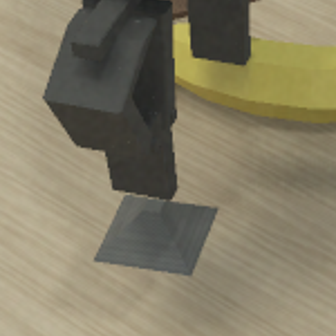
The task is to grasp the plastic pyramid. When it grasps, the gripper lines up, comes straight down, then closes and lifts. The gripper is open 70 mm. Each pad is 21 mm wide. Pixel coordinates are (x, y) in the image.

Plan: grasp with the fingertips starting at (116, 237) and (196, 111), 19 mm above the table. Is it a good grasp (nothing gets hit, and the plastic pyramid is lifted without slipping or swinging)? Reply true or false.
false
